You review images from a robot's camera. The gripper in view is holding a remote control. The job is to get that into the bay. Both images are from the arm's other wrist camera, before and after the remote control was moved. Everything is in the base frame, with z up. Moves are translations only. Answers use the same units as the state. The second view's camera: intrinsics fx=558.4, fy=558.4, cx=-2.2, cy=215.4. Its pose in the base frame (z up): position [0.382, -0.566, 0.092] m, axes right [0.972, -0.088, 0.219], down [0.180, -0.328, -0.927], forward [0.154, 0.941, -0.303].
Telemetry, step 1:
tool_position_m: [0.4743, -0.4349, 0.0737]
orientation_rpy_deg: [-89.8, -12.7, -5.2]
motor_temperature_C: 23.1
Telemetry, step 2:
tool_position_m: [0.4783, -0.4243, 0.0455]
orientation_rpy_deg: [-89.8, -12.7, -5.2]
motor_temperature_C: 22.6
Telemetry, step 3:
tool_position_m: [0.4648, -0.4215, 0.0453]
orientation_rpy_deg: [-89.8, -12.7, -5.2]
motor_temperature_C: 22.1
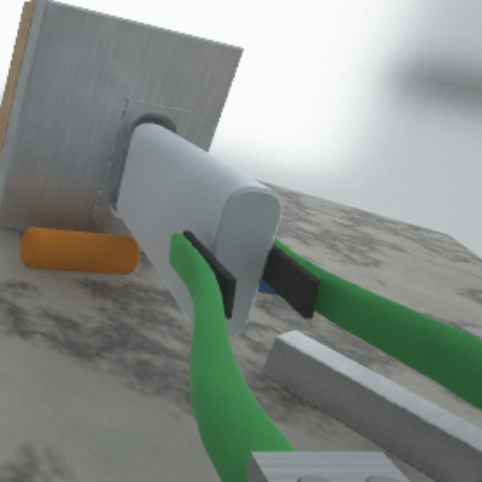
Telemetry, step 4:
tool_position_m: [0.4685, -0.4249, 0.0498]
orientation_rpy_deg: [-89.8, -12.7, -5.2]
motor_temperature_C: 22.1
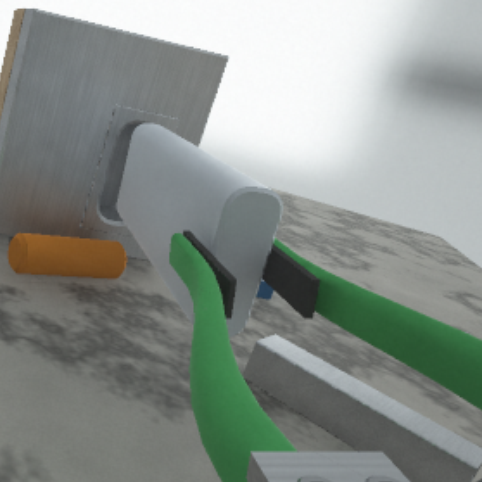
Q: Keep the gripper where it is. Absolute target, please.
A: [0.4685, -0.4249, 0.0498]
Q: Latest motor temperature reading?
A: 22.1 C
